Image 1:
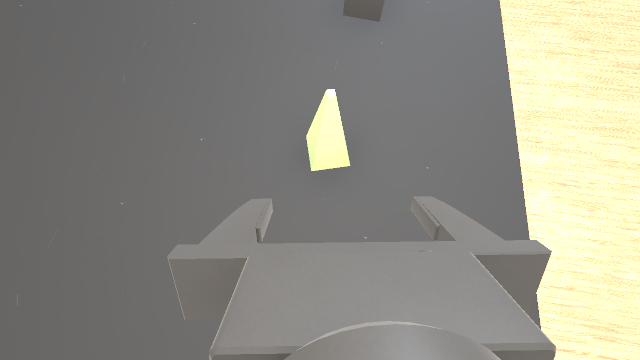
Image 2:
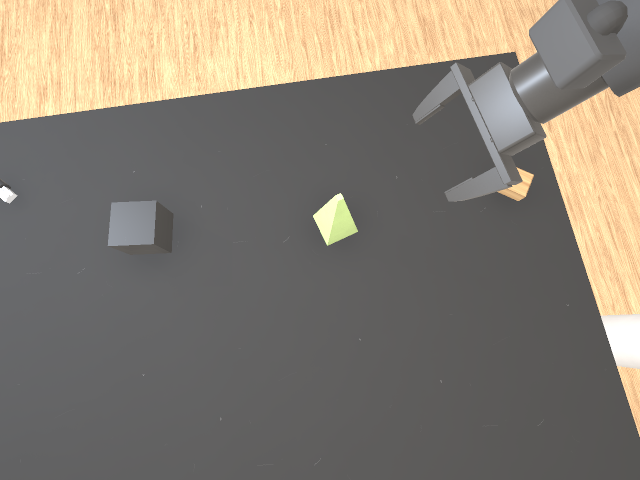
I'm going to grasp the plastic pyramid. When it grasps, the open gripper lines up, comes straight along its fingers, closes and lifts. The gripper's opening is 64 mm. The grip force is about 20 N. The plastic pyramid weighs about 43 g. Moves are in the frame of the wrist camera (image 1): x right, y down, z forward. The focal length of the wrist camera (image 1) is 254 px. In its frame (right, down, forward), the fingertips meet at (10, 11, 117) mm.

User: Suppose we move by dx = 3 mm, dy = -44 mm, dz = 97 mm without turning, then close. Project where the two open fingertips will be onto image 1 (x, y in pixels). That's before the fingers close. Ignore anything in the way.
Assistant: (297, 141) and (373, 140)

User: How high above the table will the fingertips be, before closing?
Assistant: 34 mm

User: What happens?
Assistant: It's held firmly, and lifts cleanly.

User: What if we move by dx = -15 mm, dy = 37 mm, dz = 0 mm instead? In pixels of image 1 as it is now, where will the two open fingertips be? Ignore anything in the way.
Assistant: (239, 285) and (378, 283)

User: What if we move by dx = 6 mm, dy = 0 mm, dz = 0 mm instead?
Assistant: (285, 204) and (424, 202)
